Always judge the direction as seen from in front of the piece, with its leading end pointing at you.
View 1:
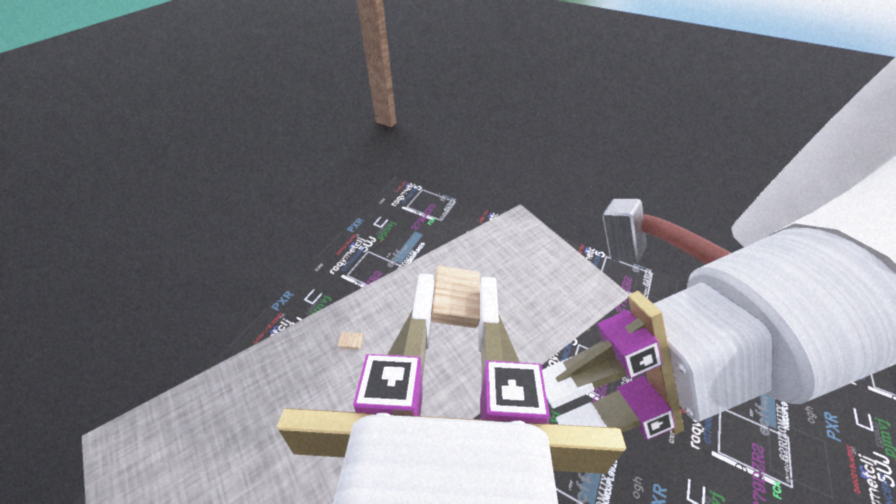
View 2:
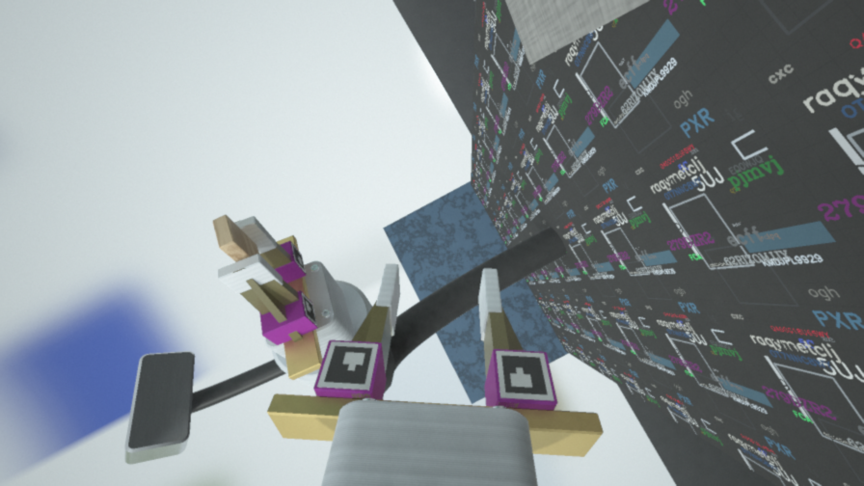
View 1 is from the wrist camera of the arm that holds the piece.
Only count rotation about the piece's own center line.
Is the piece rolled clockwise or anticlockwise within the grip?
Anticlockwise

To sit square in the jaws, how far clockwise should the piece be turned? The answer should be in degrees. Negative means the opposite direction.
8
